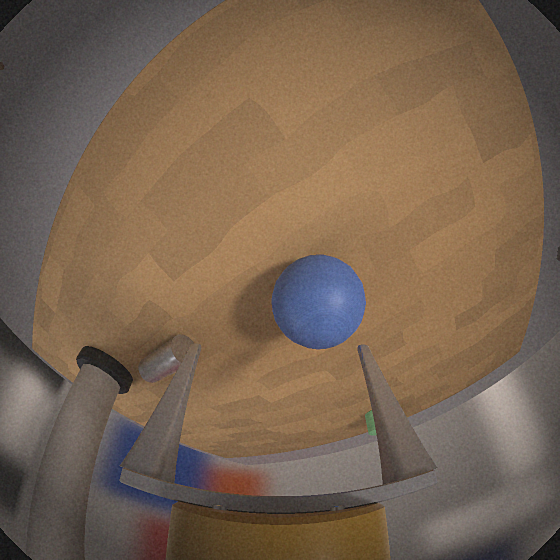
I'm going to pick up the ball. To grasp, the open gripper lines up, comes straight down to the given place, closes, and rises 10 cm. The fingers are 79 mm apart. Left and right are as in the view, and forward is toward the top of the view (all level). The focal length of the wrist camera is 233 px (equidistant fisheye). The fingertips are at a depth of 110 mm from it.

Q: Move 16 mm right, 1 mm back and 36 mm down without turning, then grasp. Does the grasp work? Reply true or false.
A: true

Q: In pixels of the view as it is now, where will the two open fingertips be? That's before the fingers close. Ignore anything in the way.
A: (241, 302) and (367, 302)

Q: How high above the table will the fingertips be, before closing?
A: 28 mm

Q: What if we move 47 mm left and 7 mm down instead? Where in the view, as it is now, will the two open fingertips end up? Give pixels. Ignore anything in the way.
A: (131, 329) and (263, 338)

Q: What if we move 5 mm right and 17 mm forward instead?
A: (203, 322) and (376, 322)
